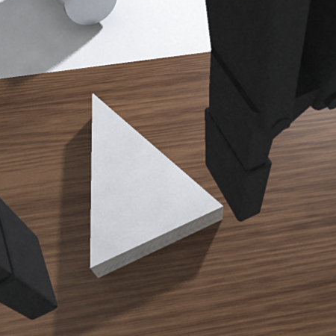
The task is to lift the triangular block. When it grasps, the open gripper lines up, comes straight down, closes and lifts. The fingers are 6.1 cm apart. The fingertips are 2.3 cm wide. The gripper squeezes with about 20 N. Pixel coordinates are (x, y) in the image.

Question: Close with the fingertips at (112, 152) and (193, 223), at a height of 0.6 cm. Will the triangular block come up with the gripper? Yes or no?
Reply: No
